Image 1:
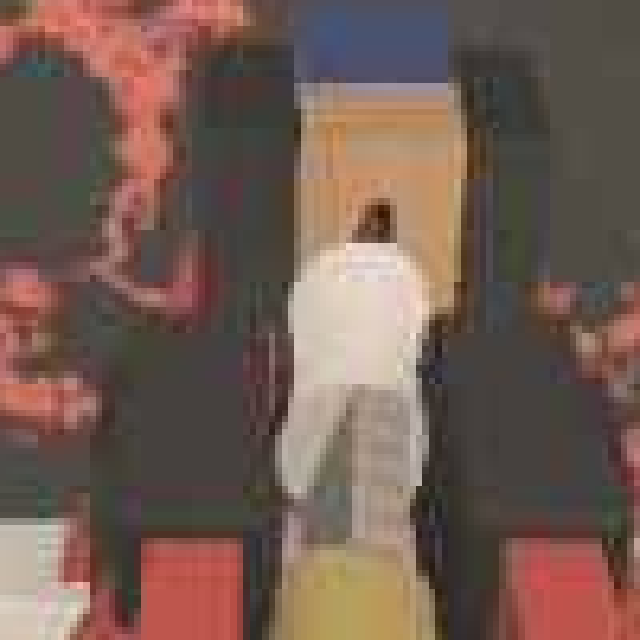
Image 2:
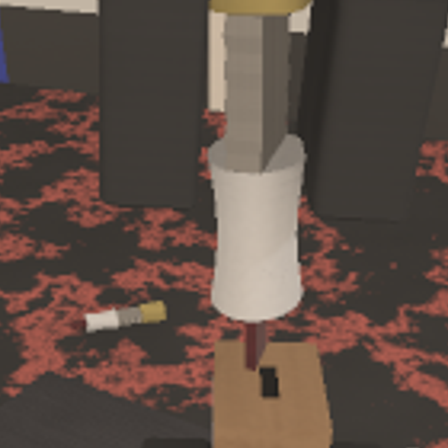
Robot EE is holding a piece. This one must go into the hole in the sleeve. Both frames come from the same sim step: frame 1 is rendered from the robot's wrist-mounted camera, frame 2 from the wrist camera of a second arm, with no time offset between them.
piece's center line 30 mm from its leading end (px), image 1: [351, 542]
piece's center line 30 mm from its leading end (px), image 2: [258, 66]
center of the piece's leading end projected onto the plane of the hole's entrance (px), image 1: [358, 223]
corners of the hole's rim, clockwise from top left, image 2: [259, 366], [276, 366], [279, 399], [261, 398]
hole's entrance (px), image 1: [379, 235]
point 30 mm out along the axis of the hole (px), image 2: [292, 99]
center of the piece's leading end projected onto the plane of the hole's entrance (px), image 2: [254, 376]
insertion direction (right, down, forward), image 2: [-0.01, 0.83, 0.56]
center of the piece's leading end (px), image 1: [359, 243]
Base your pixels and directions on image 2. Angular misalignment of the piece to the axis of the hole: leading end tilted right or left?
right
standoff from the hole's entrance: 0.25 cm
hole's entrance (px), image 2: [269, 382]
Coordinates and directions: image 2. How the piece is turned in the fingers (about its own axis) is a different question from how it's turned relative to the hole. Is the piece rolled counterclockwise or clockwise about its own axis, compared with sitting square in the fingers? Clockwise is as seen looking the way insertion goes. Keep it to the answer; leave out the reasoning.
clockwise
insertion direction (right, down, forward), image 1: [0.05, -0.49, 0.87]
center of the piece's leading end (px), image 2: [255, 357]
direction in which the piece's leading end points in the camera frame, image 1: [0.10, -0.49, 0.87]
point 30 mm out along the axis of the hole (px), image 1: [402, 524]
